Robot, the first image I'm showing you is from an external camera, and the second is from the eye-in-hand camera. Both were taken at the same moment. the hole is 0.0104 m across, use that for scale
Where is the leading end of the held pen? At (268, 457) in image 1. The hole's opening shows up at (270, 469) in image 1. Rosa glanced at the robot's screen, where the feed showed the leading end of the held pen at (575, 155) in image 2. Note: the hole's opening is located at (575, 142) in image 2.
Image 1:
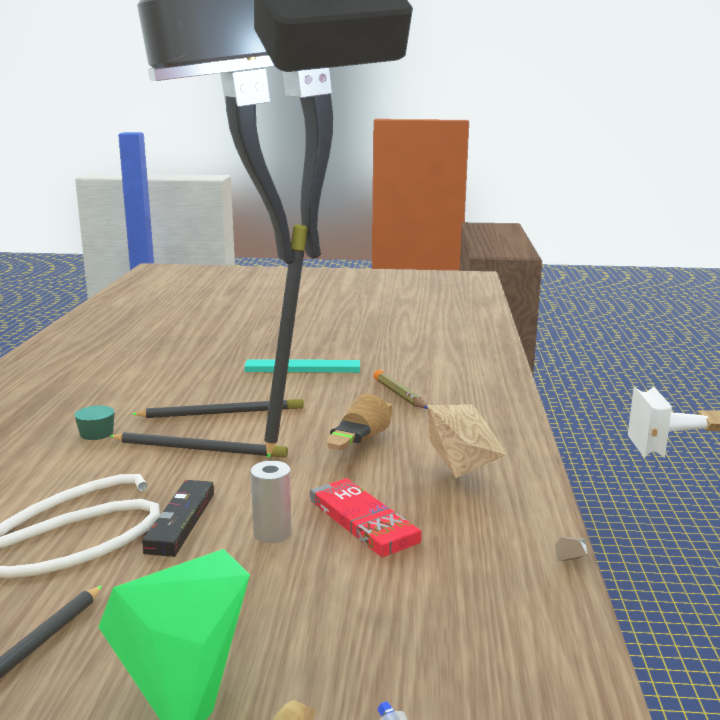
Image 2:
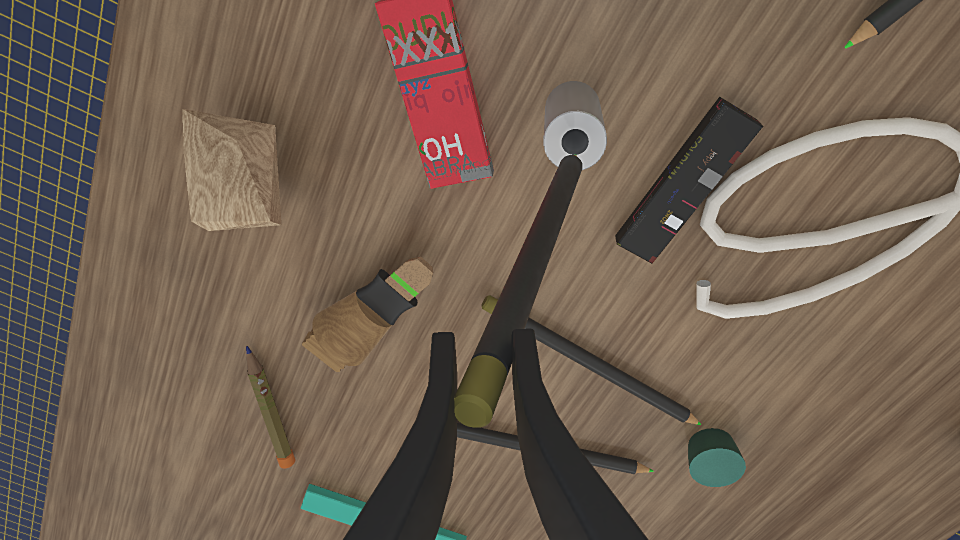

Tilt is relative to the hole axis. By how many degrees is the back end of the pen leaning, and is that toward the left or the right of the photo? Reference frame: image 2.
9°, toward the left.
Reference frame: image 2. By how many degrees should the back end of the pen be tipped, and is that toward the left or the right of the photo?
9°, toward the right.
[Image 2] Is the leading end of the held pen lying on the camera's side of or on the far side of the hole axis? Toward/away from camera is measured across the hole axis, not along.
Far side
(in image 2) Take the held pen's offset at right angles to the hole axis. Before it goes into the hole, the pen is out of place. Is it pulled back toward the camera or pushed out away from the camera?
Pushed out
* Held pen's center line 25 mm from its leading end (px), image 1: (273, 419)
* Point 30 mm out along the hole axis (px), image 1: (268, 424)
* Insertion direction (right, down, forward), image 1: [-0.01, 0.94, 0.33]
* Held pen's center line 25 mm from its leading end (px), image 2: (565, 180)
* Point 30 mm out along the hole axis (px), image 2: (577, 171)
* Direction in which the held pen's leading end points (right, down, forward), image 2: [0.26, -0.49, 0.83]
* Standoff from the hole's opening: 7 mm
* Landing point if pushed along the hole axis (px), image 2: (575, 149)
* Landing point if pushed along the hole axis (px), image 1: (268, 467)
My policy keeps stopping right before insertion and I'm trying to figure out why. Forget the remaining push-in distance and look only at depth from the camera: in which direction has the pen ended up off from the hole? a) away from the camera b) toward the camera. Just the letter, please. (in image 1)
a
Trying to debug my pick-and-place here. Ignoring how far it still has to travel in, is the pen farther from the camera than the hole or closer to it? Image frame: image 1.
Farther
